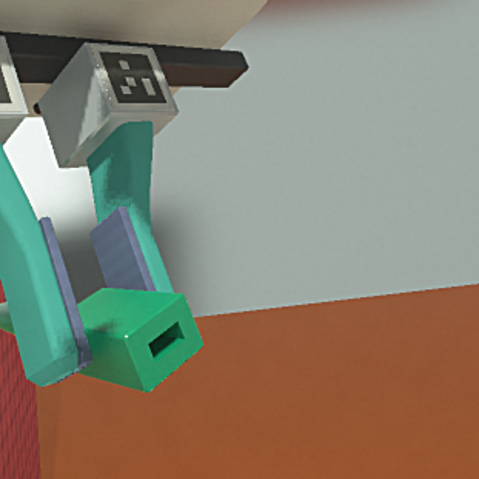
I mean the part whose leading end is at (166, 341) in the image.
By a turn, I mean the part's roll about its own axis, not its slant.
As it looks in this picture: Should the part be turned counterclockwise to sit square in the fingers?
No
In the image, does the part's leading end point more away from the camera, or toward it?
Toward
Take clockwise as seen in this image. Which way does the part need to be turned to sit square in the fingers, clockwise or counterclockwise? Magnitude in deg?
Clockwise, 18°
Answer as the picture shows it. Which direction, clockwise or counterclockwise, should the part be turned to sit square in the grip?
Clockwise
